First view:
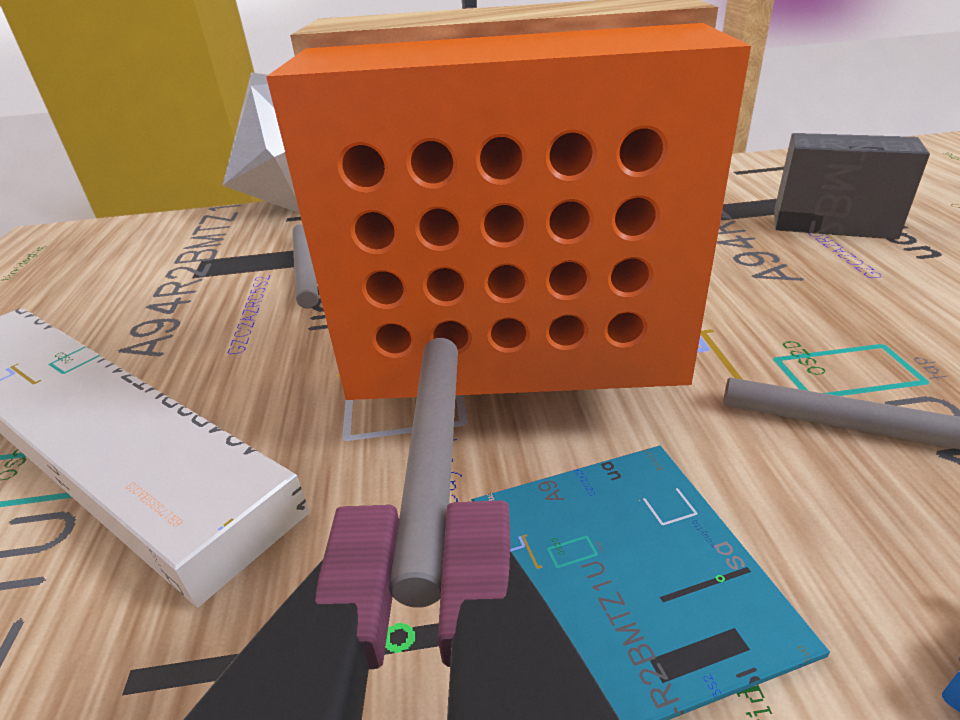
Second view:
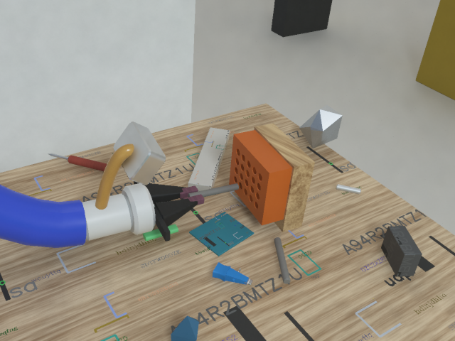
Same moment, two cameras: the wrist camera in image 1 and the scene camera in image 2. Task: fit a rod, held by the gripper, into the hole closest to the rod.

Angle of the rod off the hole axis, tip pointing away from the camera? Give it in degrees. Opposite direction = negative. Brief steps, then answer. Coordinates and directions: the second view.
If it were straight, the rod would be seen about 66° from end-on
It's seen about 64° from end-on
Its tail end leans 66 - 64 = 2° closer to the camera, so its tip points farther from the camera
=> +2

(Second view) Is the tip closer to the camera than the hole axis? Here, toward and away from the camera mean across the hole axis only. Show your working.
The second view: tip at [237, 186], hole at [240, 185]
The first view: tip at [440, 351], hole at [450, 337]
Let g be the gap along the axis, d the offset away from the second view's camera, and s the offset downward in the second view
s ≈ 0.1 mm
In the second view it looks 3.5 mm out along the axis: 0.91 g + 0.41 d = 3.5
In the first view it looks -2.2 mm across the axis (right is positive): -0.64 d + 0.77 s = -2.2
Solving: g = 2.2 mm, d = 3.6 mm
=> No

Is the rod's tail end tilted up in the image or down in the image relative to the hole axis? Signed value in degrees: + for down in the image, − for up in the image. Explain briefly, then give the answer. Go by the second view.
Tip at [237, 186]
50 mm back along its center line: [203, 193]
If it were straight, that would be at [202, 194]
The difference has a component of 0.9 px up in the image
At about 0.78 px/mm, that's 0.9 / 0.78 = 1.2 mm
Its tail end leans asin(1.2 / 50) = 1° that way, so its tip points down in the image
=> -1
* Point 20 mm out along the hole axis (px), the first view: [446, 387]
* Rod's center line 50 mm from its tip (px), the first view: [426, 498]
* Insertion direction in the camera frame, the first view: [0.00, -0.59, 0.81]
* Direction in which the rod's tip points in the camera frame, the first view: [-0.01, -0.55, 0.83]
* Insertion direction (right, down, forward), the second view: [0.89, -0.20, 0.40]
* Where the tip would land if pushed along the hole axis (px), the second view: [239, 186]
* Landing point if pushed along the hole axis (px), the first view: [441, 346]

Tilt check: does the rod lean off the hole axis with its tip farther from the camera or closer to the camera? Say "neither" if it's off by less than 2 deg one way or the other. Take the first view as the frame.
Farther
